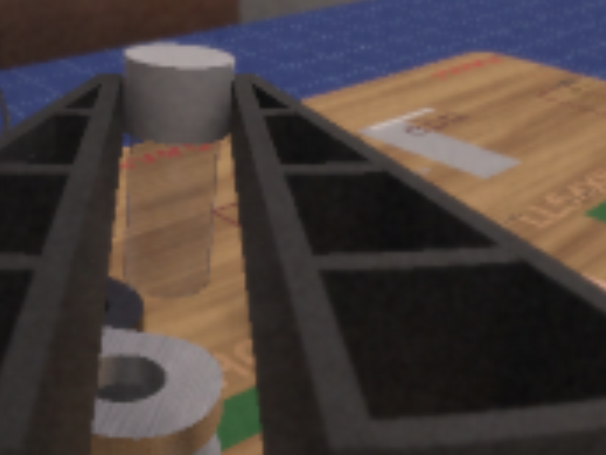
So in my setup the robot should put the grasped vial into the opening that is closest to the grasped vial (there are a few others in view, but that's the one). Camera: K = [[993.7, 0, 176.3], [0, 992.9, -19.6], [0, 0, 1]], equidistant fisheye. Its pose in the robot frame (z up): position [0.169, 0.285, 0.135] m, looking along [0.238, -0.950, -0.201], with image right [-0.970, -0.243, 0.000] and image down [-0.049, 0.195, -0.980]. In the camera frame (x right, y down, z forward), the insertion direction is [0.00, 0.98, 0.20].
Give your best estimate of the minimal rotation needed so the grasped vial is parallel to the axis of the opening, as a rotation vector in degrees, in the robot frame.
[-5, 2, 0]
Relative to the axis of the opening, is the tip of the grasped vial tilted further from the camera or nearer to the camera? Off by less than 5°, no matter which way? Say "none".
none
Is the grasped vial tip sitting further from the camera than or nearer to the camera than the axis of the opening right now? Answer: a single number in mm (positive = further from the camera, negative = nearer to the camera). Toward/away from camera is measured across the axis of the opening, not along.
-1
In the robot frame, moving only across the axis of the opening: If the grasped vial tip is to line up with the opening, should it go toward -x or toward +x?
+x
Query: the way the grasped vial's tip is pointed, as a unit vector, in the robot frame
[0.04, 0.08, -1.00]
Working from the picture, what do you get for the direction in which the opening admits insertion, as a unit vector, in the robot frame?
[0.00, 0.00, -1.00]
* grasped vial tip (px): [165, 282]
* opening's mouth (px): [123, 377]
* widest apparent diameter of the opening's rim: 87 px
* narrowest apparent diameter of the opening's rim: 48 px
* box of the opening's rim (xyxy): [79, 354, 166, 402]
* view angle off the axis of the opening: 55.5°
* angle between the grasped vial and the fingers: 93.9°
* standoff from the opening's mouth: 23 mm
